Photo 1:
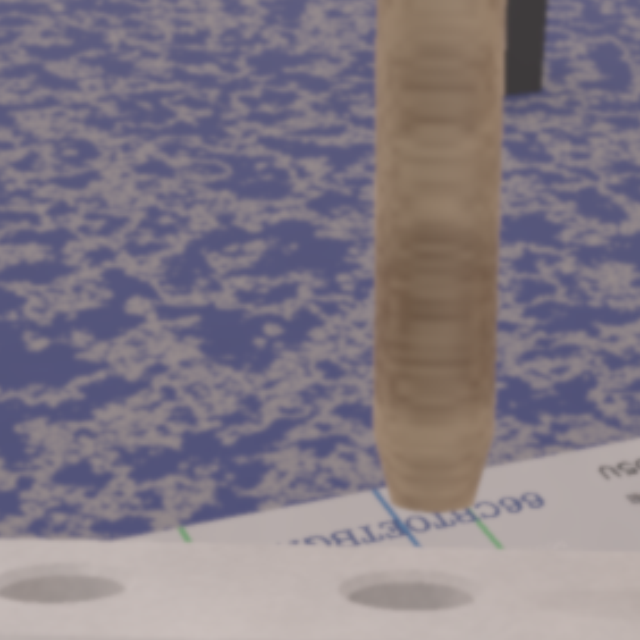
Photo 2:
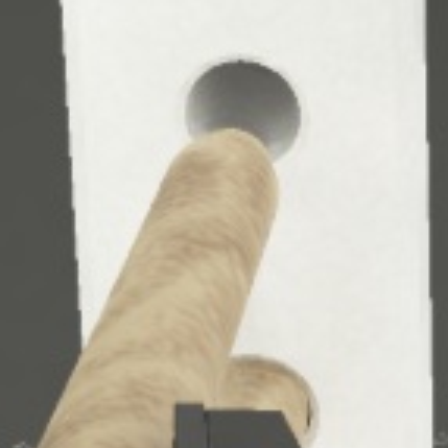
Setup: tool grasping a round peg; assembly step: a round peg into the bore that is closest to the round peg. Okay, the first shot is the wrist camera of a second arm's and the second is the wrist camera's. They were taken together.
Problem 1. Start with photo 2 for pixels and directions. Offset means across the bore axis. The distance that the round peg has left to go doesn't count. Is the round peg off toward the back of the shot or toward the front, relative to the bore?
Toward the back

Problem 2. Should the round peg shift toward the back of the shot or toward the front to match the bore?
Toward the front

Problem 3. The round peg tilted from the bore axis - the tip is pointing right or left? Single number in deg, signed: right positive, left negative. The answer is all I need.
2

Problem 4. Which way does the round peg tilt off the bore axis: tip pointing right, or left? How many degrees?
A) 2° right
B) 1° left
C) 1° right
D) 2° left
A

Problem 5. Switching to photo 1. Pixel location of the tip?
[432, 501]

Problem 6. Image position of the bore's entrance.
[411, 589]

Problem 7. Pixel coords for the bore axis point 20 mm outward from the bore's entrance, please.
[416, 299]

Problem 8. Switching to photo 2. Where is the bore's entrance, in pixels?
[241, 119]

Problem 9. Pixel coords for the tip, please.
[231, 166]

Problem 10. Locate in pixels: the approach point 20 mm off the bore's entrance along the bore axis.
[212, 220]

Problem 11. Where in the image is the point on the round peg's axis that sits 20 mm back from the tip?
[187, 276]

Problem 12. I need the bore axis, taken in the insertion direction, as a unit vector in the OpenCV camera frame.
[0.16, -0.27, 0.95]

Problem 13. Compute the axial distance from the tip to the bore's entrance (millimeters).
6 mm

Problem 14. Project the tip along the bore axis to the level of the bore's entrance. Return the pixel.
[240, 136]

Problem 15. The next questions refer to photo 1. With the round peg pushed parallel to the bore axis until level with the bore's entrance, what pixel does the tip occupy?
[430, 590]

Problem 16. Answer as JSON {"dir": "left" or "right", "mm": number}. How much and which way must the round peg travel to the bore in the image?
{"dir": "left", "mm": 1}

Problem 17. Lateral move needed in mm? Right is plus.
-1 mm
